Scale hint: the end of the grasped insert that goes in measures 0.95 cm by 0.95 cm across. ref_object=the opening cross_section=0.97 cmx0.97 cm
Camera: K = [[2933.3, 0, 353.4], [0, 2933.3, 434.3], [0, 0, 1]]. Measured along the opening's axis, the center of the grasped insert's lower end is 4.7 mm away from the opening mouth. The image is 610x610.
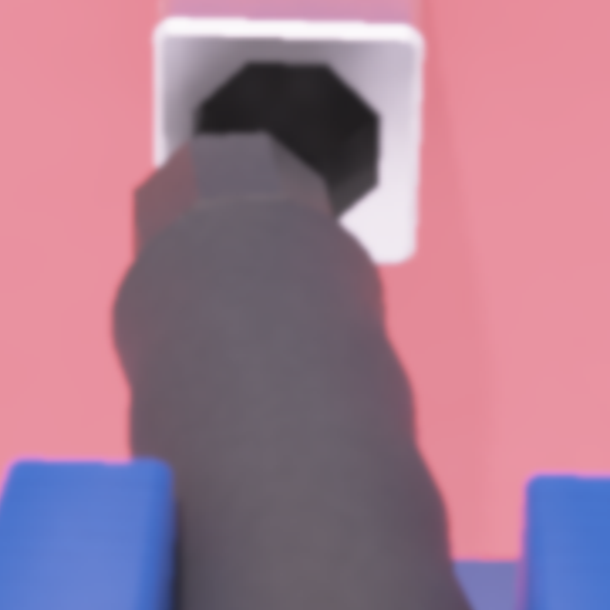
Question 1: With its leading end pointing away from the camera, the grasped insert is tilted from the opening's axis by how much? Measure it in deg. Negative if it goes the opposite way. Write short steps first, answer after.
Leading end at (225, 212)
20 mm back along its center line: (280, 461)
If it were straight, that would be at (202, 424)
The difference has a component of 34.5 px farther from the camera
At about 19.19 px/mm, that's 34.5 / 19.19 = 1.8 mm
Its back end leans asin(1.8 / 20) = 5° that way, so its leading end points closer to the camera
Final answer: -5
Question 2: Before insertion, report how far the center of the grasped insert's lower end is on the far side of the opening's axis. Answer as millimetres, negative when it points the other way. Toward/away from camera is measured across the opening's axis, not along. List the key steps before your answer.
Leading end at (225, 212), opening at (286, 148)
Gap along the axis ≈ 4.7 mm
Pushed straight in, it lands at (230, 170)
Its miss has a component of 26.8 px farther from the camera
Scale that way ≈ 17.64 px/mm
Offset = 26.8 / 17.64 = 1.5 mm
Final answer: 1.5
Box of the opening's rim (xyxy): [191, 60, 382, 233]
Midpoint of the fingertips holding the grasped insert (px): (344, 591)
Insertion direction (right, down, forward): [0.01, -0.53, 0.85]
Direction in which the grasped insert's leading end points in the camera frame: [-0.15, -0.61, 0.78]
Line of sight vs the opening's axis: 26°
